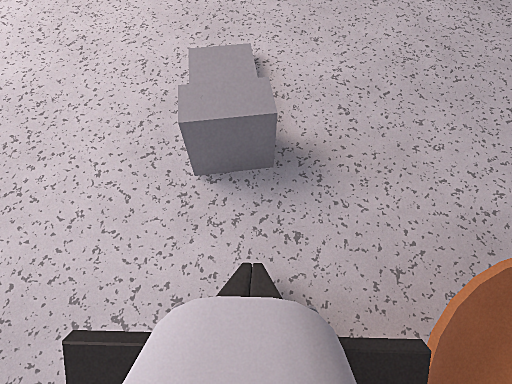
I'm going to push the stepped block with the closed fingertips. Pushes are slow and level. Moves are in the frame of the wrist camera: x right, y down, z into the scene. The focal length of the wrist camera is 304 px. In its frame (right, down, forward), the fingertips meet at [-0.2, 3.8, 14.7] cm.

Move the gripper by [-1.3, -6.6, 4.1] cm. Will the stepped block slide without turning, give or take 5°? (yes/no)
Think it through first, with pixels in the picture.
The push goes from [252, 270] to [232, 147].
In the picture, it goes mostly up.
The center of mass is at [227, 109]. Projected to the push's height, it's at [227, 116].
The push's line passes through the center of mass.
Pushing up, through the center of mass, slides it with almost no turn.
Answer: yes
